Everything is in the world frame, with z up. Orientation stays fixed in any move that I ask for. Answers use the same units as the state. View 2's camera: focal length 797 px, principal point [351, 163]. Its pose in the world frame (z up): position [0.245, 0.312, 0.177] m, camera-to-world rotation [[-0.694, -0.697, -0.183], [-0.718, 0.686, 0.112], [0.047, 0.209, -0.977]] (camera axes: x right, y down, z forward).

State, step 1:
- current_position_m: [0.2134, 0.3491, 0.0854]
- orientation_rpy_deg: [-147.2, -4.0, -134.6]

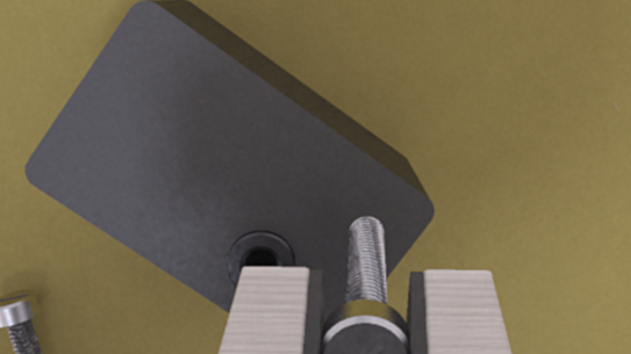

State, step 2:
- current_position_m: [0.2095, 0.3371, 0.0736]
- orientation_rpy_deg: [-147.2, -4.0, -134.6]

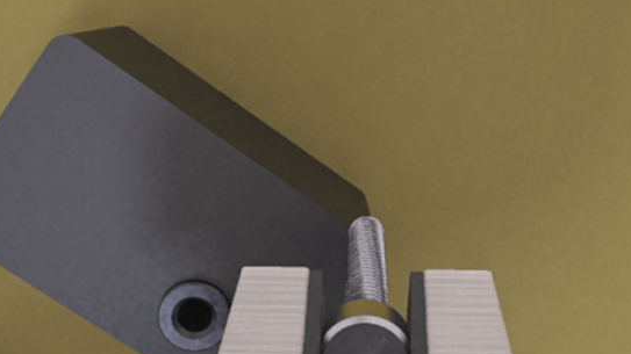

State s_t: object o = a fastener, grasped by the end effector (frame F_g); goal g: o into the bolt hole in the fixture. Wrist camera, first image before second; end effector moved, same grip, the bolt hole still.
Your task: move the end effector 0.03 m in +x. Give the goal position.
[0.2395, 0.3371, 0.0736]
